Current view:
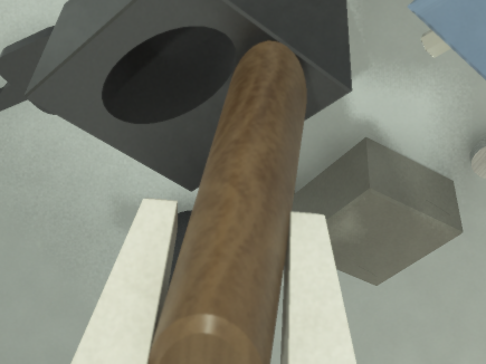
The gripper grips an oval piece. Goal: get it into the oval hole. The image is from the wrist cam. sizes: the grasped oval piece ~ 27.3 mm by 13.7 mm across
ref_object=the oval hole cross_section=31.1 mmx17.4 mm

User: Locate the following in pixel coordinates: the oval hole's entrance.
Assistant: (166, 78)
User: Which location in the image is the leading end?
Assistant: (267, 100)
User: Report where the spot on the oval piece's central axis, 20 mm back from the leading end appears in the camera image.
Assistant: (248, 188)
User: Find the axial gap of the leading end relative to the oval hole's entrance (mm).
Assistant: 2.5
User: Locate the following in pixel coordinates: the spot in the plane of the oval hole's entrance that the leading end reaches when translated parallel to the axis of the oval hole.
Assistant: (268, 89)
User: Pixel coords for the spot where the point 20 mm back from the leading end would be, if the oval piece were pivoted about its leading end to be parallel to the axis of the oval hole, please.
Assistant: (260, 201)
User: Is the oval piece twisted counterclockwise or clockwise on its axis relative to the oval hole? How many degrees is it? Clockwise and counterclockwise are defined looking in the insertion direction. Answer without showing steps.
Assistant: 39 deg counterclockwise
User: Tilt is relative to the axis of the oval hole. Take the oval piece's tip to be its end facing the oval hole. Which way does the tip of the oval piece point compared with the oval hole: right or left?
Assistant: Right
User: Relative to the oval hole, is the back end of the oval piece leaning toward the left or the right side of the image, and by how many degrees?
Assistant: Toward the left side, 6 degrees
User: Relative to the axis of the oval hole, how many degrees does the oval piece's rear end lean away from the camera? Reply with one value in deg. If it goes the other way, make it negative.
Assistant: -8
